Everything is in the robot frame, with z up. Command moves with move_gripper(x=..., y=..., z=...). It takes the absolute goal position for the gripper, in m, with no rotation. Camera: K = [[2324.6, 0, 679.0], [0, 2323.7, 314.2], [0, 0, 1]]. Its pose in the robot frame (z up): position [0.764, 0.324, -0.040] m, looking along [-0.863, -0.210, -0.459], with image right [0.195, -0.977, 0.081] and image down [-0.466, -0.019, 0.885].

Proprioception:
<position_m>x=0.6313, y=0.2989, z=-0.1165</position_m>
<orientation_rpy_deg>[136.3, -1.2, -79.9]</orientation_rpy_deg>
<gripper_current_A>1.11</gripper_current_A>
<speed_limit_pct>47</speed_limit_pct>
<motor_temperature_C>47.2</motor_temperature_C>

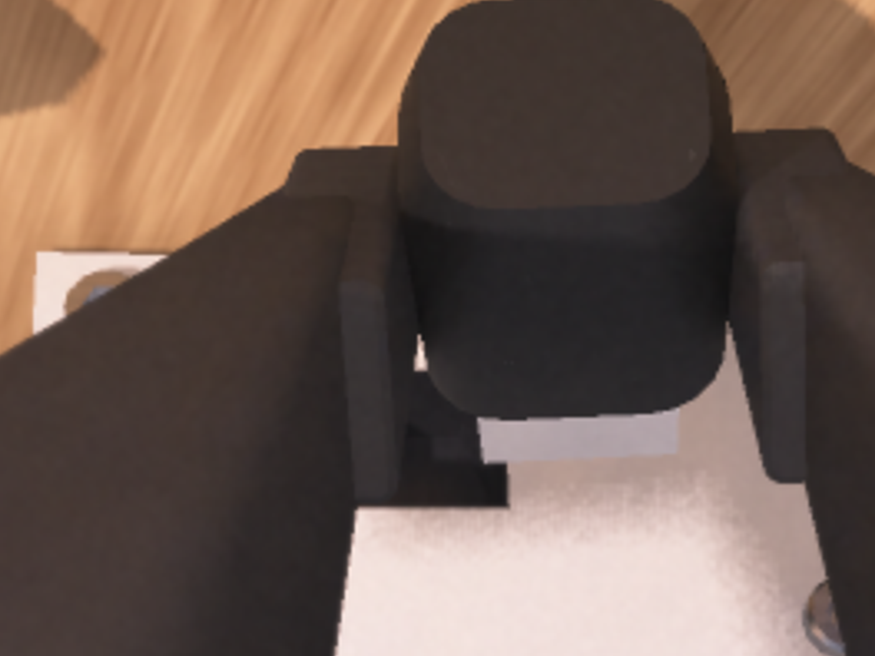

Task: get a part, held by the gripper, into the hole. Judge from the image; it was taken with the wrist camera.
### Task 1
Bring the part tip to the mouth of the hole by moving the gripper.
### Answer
move_gripper(x=0.6164, y=0.3090, z=-0.1192)
